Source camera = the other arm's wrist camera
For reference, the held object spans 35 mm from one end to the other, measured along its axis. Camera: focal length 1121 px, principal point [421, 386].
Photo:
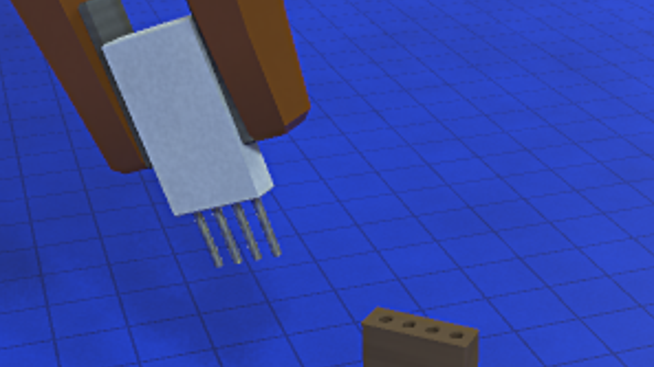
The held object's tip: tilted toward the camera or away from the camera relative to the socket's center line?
toward
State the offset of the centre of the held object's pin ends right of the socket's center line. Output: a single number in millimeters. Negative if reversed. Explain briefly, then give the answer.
Tip at [248, 260], socket at [420, 326]
Gap along the axis ≈ 2.2 mm
Pushed straight in, it lands at [249, 273]
Its miss has a component of 167.7 px left
Scale that way ≈ 7.04 px/mm
Offset = 167.7 / 7.04 = 23.8 mm
Answer: -23.8
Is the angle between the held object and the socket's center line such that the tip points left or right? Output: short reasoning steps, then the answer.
Tip at [248, 260]
30 mm back along its center line: [166, 61]
If it were straight, that would be at [229, 58]
The difference has a component of 67.0 px left
At about 7.54 px/mm, that's 67.0 / 7.54 = 8.9 mm
Its rear end leans asin(8.9 / 30) = 17° that way, so its tip points right
Answer: right
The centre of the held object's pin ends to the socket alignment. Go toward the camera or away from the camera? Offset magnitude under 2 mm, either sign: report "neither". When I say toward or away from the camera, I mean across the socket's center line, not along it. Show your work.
Tip at [248, 260], socket at [420, 326]
Gap along the axis ≈ 2.2 mm
Pushed straight in, it lands at [249, 273]
Its miss has a component of 59.8 px away from the camera
Scale that way ≈ 3.41 px/mm
Offset = 59.8 / 3.41 = 17.5 mm
Answer: toward
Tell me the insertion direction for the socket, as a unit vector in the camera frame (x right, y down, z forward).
[0.00, 0.83, 0.55]
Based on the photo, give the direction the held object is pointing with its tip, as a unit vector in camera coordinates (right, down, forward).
[0.31, 0.86, 0.40]
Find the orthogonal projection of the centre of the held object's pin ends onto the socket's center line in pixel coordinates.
[420, 312]
